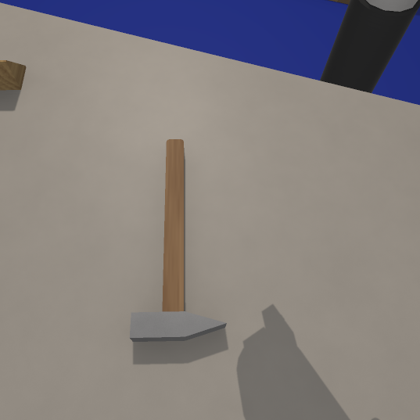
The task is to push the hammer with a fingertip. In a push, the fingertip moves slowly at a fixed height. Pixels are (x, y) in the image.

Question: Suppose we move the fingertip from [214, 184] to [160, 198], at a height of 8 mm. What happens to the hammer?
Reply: It slides, and turns counterclockwise by about 15° (seen from above).

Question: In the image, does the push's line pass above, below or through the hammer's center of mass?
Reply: Above it

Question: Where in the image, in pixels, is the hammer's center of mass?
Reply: [170, 310]

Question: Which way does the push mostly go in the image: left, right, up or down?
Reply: left
